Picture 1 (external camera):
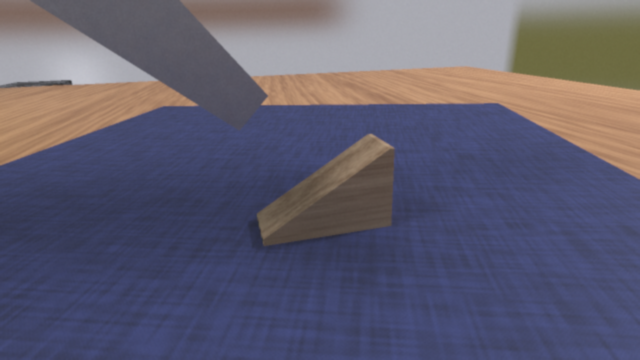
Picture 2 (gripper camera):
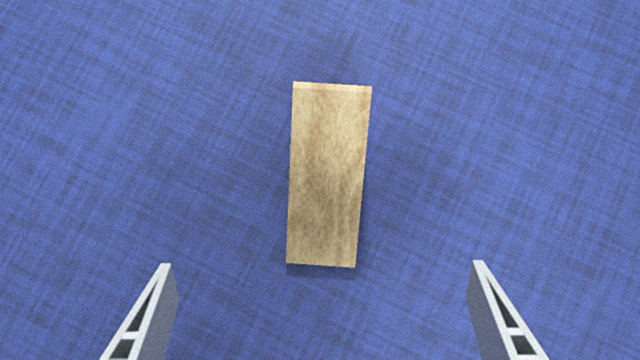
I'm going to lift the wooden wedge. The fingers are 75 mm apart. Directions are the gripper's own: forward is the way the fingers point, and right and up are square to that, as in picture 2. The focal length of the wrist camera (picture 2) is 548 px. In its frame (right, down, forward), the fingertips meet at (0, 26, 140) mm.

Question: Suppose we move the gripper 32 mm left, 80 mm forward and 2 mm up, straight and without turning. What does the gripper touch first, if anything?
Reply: The wooden wedge

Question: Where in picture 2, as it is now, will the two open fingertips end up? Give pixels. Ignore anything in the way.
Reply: (134, 121) and (336, 119)

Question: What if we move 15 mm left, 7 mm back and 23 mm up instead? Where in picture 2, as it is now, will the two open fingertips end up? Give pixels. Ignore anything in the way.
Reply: (81, 232) and (420, 229)

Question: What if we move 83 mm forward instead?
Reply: (221, 121) and (419, 119)

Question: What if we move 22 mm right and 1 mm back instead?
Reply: (259, 285) and (555, 282)

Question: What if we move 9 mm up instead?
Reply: (169, 255) and (474, 252)

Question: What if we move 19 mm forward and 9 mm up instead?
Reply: (184, 208) and (458, 205)

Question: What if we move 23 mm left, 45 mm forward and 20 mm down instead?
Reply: (144, 225) and (362, 223)
